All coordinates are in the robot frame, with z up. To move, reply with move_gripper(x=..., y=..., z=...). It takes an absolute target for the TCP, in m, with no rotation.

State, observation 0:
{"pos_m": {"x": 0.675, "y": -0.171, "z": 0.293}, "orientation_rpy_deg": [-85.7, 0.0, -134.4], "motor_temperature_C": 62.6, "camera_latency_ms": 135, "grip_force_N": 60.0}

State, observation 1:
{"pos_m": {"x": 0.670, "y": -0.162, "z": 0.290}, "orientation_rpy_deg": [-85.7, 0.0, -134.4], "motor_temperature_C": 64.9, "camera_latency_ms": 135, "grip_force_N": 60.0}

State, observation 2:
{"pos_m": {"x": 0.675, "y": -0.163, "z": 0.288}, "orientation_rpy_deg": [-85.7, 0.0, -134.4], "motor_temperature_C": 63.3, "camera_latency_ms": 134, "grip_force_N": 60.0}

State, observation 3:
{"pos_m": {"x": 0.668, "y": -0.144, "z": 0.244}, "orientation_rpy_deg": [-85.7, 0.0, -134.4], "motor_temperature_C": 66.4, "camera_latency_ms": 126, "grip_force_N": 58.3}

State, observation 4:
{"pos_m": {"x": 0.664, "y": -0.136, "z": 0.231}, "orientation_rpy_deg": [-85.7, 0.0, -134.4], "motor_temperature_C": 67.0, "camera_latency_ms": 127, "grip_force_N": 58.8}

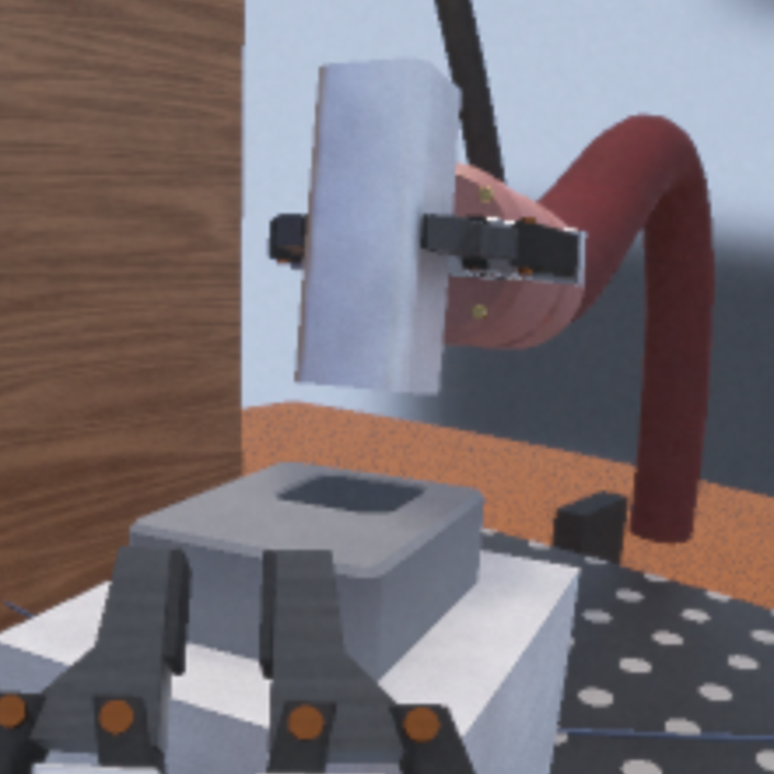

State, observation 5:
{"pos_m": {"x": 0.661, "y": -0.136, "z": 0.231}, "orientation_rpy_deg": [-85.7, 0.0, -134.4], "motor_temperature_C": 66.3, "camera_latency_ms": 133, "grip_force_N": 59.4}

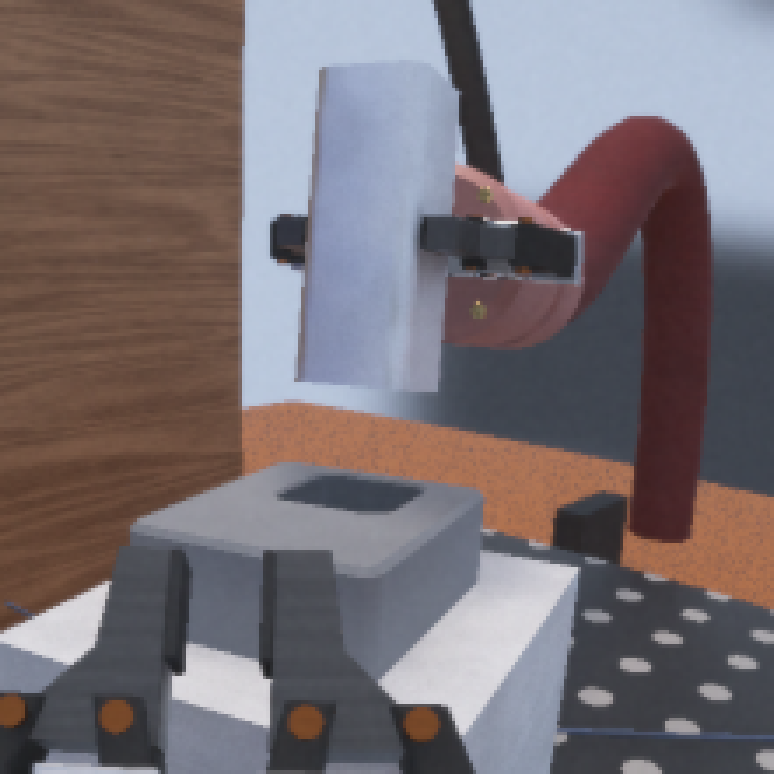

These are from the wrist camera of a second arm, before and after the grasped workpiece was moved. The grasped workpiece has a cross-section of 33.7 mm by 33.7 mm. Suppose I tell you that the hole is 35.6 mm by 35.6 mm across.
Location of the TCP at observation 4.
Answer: {"x": 0.664, "y": -0.136, "z": 0.231}
